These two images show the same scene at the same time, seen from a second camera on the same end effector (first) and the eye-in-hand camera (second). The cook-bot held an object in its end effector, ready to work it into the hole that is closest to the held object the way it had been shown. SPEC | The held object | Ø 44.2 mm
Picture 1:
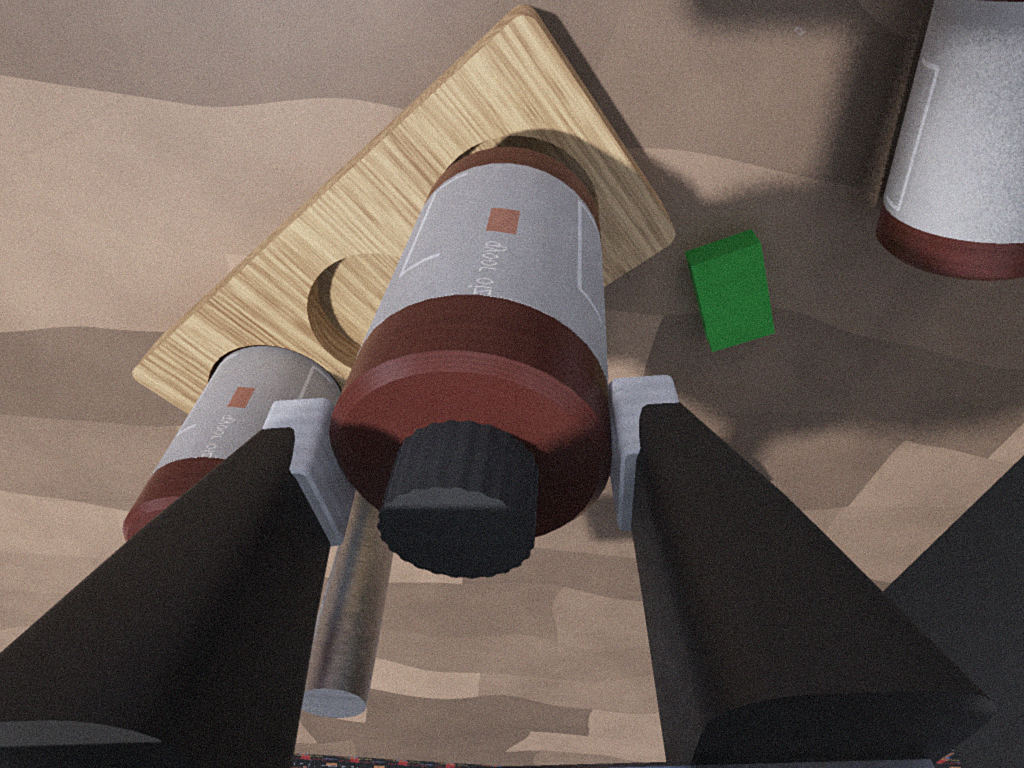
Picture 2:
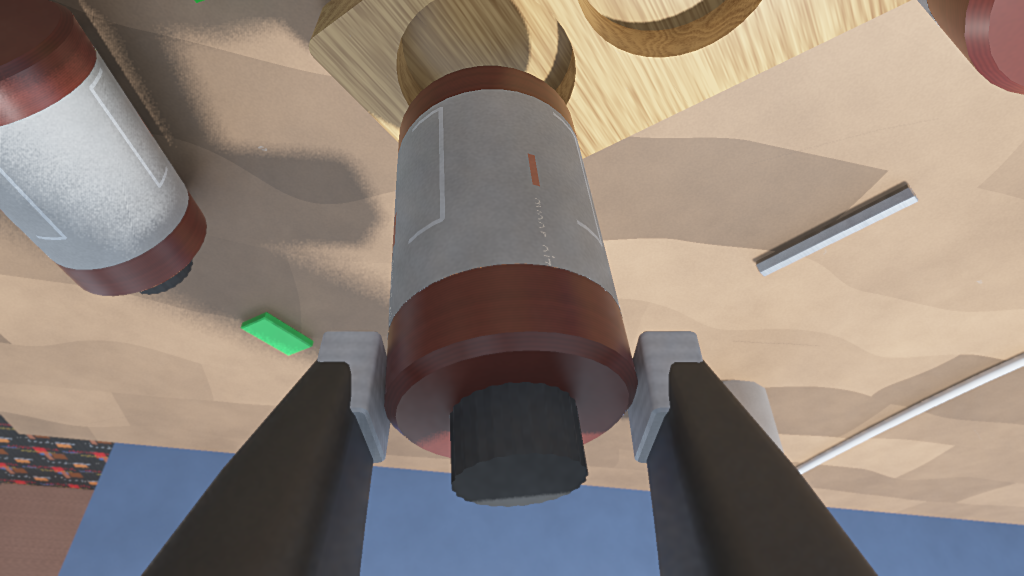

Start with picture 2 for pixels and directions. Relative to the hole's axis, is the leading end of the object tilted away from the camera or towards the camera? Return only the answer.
Away
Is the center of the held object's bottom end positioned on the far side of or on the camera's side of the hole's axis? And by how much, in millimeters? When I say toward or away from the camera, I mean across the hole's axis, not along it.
6 mm to the far side
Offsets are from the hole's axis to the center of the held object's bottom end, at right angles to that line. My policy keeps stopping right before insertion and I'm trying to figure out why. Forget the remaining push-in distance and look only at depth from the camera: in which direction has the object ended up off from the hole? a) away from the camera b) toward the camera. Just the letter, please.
a
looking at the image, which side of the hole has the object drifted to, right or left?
right
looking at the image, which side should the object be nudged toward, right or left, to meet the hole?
left
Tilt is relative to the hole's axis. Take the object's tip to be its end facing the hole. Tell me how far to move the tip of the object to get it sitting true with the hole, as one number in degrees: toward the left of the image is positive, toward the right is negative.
-5°
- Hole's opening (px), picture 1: [515, 222]
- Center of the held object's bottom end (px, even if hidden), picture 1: [511, 232]
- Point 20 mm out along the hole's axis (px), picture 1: [514, 257]
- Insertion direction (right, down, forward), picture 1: [0.00, -0.64, 0.77]
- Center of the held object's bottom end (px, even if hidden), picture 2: [487, 140]
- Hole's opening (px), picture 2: [486, 76]
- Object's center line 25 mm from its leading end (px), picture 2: [493, 208]
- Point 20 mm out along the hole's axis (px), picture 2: [484, 123]
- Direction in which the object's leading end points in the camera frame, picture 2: [-0.09, -0.77, 0.63]
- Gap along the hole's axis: 19 mm
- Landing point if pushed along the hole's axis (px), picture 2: [488, 96]
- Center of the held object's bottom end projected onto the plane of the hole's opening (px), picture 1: [511, 202]
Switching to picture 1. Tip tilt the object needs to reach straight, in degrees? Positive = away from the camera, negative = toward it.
+2°
